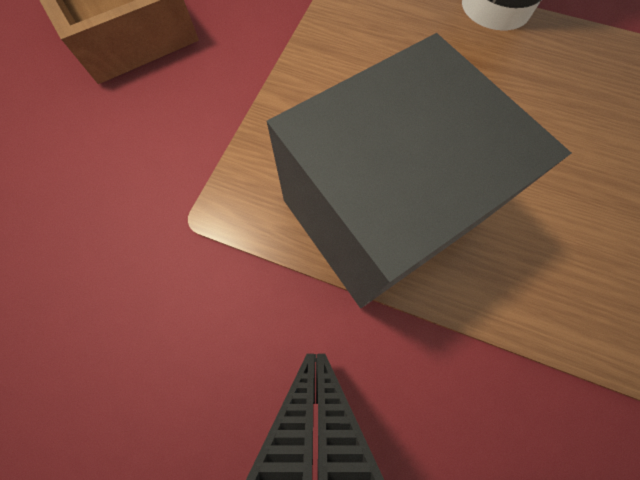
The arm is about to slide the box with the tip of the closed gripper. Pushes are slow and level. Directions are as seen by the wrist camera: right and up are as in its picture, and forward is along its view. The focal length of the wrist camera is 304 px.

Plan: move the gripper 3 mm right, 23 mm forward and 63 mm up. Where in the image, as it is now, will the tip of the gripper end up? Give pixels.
(322, 215)

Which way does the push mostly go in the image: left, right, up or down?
up

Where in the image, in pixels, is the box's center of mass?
(395, 182)

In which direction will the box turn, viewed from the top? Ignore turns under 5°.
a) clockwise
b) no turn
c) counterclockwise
a

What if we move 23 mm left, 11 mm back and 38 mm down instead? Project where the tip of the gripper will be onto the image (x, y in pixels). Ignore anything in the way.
(256, 468)
